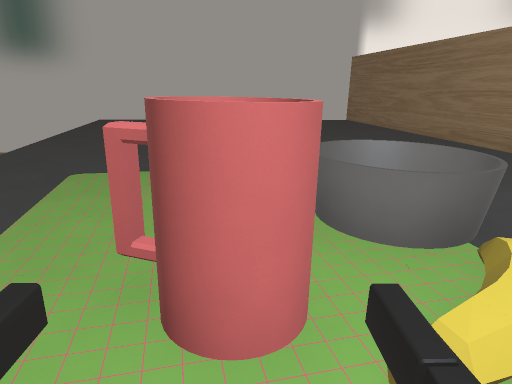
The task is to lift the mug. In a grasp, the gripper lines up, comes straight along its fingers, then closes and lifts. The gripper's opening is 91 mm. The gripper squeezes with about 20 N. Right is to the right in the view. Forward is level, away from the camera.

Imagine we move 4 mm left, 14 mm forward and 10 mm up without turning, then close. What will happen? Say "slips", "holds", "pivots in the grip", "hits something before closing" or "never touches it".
never touches it
